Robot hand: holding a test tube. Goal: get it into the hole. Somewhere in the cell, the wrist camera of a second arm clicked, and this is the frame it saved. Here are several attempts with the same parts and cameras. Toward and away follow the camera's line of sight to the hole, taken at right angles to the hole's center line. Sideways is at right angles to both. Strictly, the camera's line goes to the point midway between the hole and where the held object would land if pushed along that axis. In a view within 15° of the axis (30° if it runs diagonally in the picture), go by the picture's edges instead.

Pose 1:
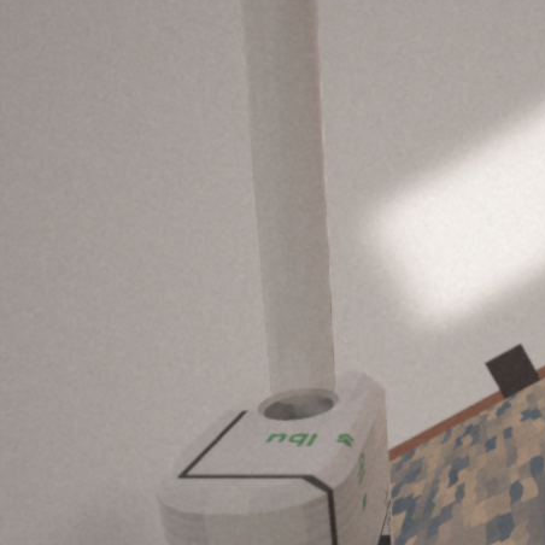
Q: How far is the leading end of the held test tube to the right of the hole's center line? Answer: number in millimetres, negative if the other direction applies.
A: 0.7
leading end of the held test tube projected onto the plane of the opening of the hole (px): (305, 405)
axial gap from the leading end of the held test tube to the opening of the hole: 1.8 mm

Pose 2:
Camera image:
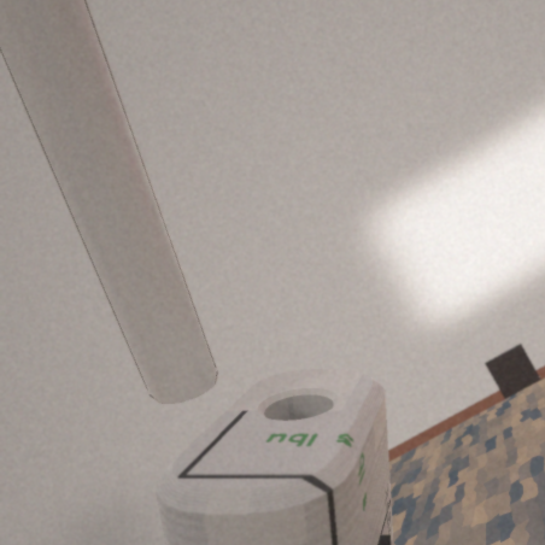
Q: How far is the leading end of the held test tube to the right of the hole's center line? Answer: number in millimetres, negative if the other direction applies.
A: -13.1
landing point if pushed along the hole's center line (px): (190, 413)
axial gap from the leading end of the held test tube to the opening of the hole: 3.7 mm

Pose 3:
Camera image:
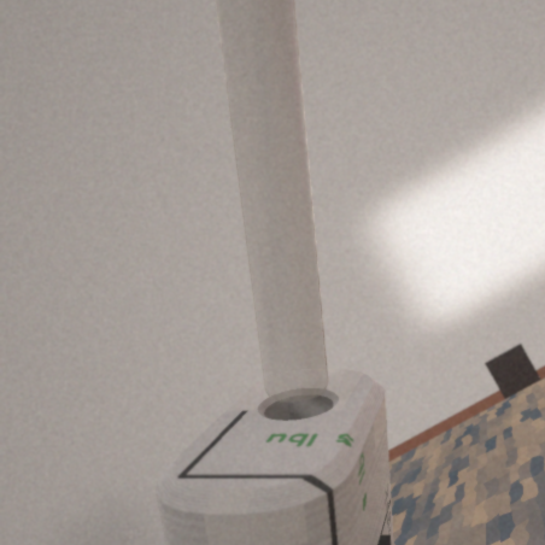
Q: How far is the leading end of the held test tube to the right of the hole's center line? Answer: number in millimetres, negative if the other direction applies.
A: 0.0
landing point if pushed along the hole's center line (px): (299, 403)
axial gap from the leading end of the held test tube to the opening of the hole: 1.8 mm

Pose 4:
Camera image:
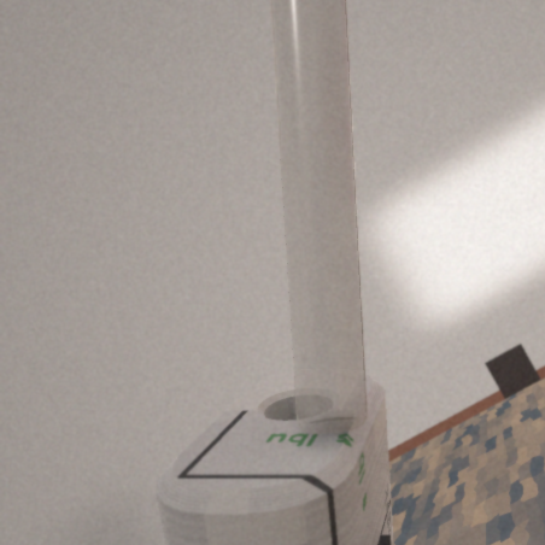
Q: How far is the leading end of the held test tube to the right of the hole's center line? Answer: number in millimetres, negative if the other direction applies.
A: 3.9
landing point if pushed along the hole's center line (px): (333, 431)
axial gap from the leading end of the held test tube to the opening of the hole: 0.9 mm

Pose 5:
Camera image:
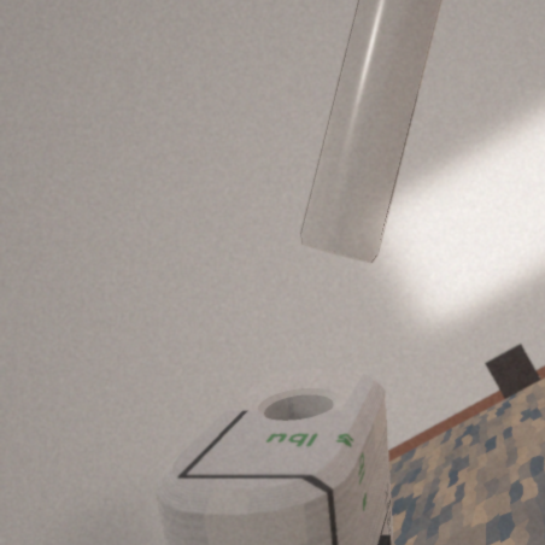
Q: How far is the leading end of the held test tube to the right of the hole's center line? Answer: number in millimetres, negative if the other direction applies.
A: 5.9
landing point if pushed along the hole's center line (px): (352, 441)
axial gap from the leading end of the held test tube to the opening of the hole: 22.0 mm

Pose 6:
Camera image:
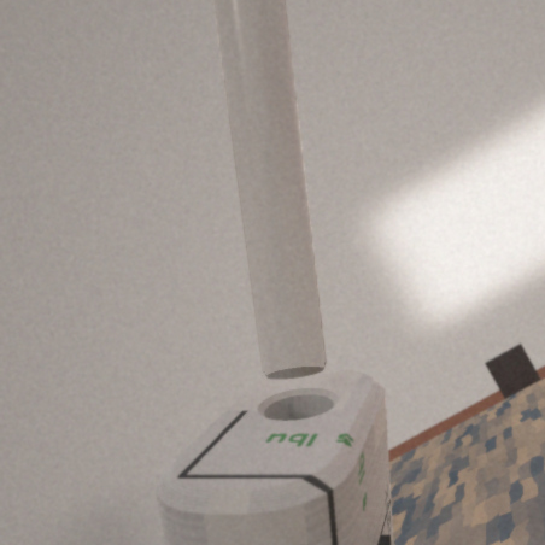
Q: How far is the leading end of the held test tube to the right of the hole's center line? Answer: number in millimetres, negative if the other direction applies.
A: 0.0
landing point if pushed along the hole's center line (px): (298, 403)
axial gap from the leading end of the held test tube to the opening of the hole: 4.5 mm

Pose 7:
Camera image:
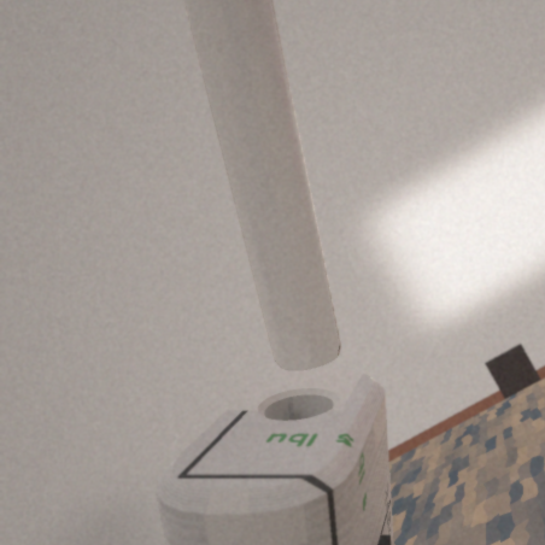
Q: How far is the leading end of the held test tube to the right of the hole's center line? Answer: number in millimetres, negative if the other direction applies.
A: 1.8
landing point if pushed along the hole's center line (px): (315, 415)
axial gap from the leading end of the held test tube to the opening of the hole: 7.9 mm

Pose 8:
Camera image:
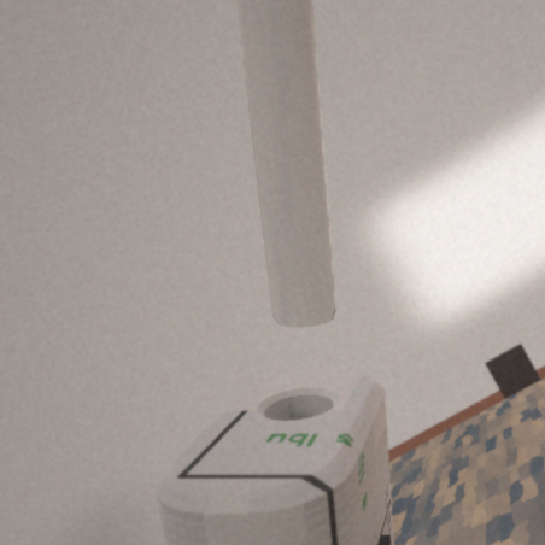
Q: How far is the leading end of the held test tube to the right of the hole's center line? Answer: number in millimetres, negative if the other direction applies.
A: 1.9
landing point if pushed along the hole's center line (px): (312, 395)
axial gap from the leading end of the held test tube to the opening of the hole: 11.2 mm
